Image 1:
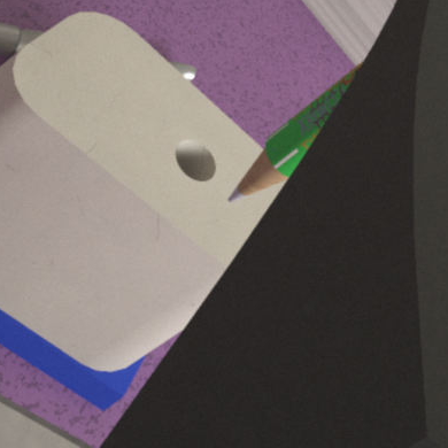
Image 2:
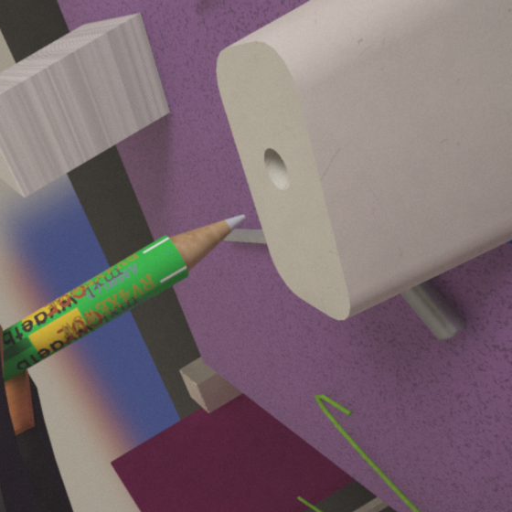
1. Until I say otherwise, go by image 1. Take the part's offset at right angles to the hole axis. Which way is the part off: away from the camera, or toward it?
toward
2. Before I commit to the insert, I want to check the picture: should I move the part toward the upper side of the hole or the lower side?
Move it toward the upper side in the picture.
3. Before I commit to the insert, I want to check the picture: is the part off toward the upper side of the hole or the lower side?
It's off toward the lower side in the picture.
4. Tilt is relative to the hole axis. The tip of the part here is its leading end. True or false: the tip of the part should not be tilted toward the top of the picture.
False
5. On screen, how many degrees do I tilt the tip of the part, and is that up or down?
3°, up
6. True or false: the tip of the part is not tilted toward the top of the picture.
True
